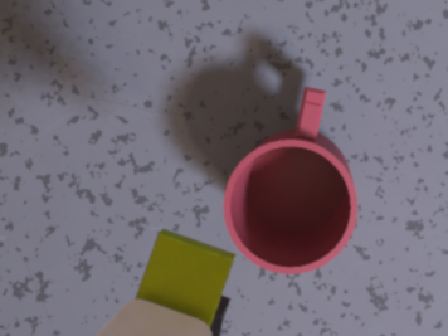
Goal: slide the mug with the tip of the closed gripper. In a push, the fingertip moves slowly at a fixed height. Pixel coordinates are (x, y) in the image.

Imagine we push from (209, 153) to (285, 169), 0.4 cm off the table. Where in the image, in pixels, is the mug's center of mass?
(297, 181)

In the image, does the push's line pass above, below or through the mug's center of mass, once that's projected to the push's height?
Through it

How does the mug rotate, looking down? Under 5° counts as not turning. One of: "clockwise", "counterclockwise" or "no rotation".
no rotation
